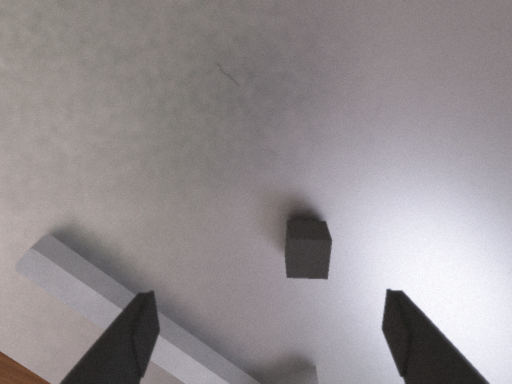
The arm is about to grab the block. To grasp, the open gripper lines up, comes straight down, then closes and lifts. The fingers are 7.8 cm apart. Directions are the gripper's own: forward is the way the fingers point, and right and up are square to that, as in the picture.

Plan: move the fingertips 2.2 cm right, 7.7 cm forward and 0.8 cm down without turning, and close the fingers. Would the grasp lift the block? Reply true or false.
true
